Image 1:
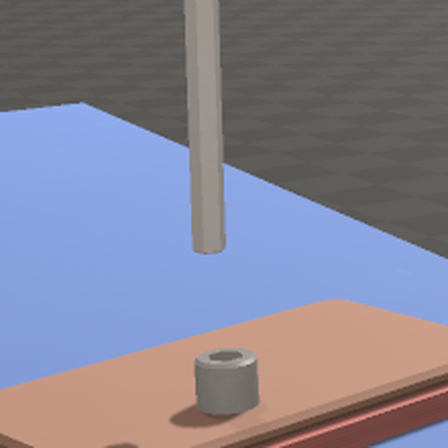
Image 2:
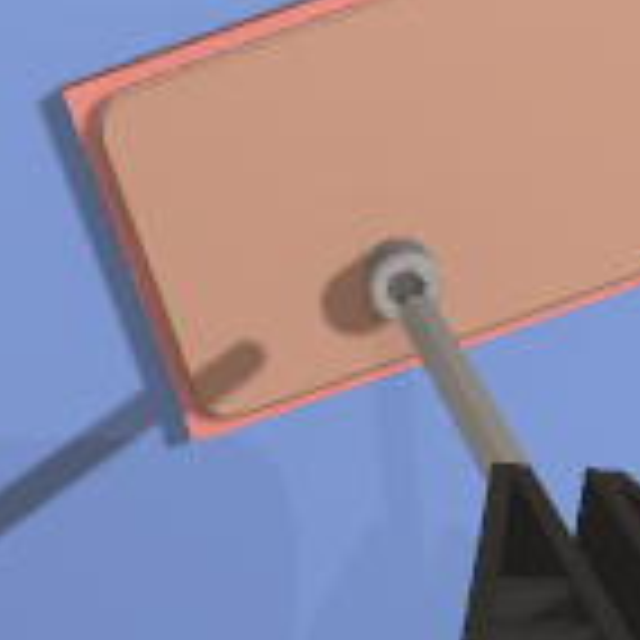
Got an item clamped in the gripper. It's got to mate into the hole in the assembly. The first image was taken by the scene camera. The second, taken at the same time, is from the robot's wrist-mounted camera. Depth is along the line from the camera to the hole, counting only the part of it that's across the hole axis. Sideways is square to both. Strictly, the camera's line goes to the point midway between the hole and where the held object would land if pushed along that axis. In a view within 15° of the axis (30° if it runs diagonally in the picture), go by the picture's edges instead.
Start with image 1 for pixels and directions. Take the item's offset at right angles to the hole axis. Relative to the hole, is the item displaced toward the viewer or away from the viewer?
Away from the viewer

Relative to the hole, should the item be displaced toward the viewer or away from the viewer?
Toward the viewer

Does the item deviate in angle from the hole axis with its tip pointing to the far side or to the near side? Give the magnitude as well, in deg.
near side, 1 deg
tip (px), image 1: [209, 250]
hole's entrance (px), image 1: [225, 356]
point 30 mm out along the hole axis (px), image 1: [211, 100]
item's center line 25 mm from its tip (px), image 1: [202, 35]
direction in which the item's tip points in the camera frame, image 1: [0.02, 1.00, 0.09]
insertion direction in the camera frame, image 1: [0.04, 0.99, 0.11]
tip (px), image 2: [417, 312]
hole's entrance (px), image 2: [406, 289]
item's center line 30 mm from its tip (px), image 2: [481, 425]
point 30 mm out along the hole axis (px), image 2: [455, 396]
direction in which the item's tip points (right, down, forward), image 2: [0.00, -0.27, 0.96]
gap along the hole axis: 12.2 mm
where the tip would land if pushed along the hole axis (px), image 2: [399, 273]
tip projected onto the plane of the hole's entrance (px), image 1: [214, 353]
